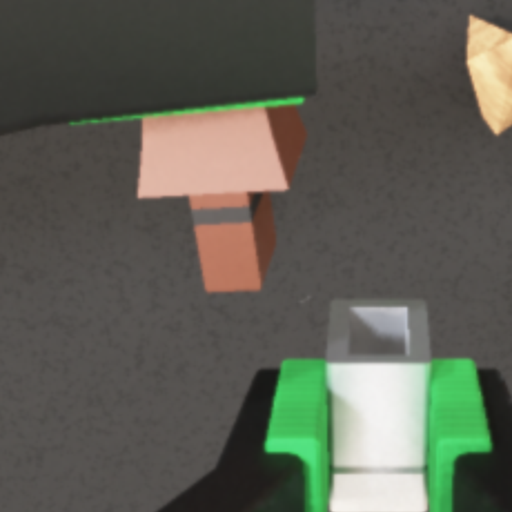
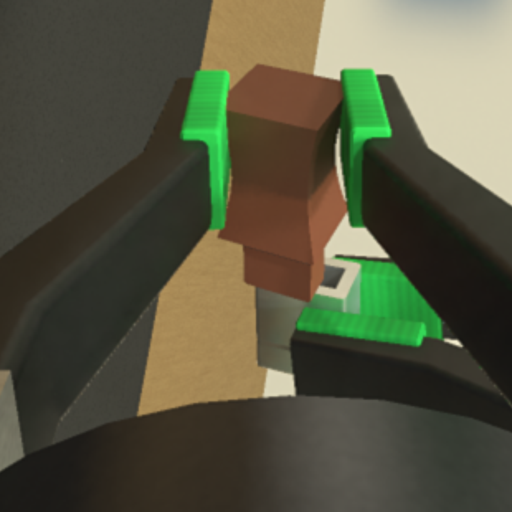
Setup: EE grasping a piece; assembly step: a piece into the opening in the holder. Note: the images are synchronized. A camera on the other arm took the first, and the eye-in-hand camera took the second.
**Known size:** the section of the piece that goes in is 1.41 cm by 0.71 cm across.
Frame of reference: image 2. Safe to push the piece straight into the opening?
No. Swing the piece's rear end 5° further from the camera, pivoting on its tip. Twist it 4° anticlockwise, as seen from its rear end. Move the piece 5.1 mm to the right and 17.1 mm further from the camera. Then slide it straight in.
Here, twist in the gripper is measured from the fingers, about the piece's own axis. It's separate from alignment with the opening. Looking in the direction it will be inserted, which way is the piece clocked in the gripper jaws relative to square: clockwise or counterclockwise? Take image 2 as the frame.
Clockwise
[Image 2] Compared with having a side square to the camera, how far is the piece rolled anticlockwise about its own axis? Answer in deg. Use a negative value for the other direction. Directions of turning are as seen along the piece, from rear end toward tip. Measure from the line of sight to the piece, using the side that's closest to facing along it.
-23
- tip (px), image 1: (243, 268)
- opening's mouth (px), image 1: (378, 329)
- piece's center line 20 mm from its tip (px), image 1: (220, 120)
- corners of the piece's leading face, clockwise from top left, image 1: (226, 248), (275, 245), (260, 289), (208, 292)
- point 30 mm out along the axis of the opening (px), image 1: (378, 111)
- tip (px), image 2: (283, 282)
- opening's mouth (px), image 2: (308, 272)
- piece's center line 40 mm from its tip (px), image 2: (285, 105)
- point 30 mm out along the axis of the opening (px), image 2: (307, 149)
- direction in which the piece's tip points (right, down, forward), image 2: [0.00, 0.89, 0.45]
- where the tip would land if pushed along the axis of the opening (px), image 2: (284, 321)
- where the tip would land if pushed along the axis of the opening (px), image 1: (246, 332)
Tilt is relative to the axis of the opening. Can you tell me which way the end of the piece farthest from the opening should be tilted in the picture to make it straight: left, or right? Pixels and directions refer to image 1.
Right
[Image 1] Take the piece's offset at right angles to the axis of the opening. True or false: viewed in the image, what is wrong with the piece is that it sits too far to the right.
False
